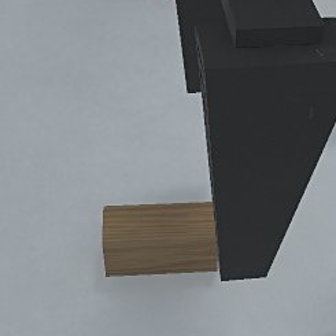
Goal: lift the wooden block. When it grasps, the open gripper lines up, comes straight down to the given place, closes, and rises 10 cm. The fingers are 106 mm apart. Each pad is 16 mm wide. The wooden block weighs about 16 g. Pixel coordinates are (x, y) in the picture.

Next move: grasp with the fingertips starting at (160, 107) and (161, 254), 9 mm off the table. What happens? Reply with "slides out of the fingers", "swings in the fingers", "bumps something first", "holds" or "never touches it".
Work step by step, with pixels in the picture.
Way in: a finger hits the wooden block at (141, 238).
Answer: bumps something first
